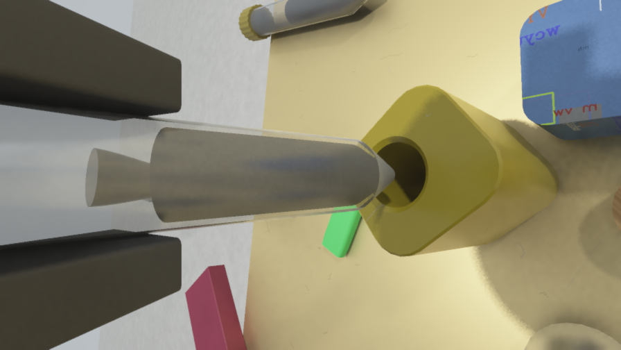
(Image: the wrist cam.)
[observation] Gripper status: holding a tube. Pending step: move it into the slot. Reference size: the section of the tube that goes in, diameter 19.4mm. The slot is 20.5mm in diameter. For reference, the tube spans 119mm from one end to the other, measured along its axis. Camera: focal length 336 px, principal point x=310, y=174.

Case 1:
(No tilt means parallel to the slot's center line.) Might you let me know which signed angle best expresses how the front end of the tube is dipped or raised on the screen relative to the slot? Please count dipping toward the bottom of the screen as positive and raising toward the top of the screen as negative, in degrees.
-5°
